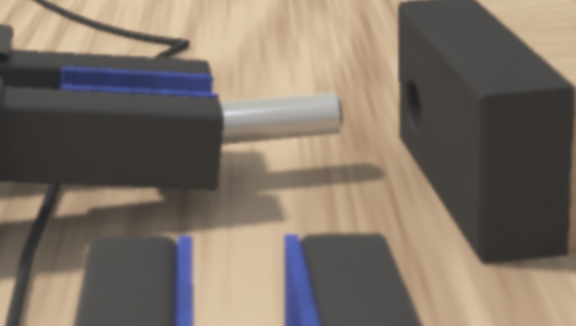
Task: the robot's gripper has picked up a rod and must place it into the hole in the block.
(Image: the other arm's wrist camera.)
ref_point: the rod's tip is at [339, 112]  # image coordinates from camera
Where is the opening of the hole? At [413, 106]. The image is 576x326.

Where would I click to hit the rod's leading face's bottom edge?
[340, 130]
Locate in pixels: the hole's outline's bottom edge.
[416, 131]
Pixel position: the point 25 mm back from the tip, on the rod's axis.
[243, 121]
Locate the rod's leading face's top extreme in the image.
[337, 95]
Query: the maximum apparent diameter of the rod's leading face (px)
35 px
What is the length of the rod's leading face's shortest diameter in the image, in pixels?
6 px
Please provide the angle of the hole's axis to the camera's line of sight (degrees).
76°
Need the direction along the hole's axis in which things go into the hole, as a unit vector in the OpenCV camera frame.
[0.99, -0.09, 0.07]
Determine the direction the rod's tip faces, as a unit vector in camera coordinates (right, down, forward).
[0.99, -0.09, 0.07]
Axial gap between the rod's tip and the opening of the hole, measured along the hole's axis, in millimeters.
19 mm
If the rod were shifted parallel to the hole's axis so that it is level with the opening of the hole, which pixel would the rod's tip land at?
[412, 105]
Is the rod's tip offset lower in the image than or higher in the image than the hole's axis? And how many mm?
0 mm
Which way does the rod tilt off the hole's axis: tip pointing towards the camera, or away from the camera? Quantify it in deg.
0°
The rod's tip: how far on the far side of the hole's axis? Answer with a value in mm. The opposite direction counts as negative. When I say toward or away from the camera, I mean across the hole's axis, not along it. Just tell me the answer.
1
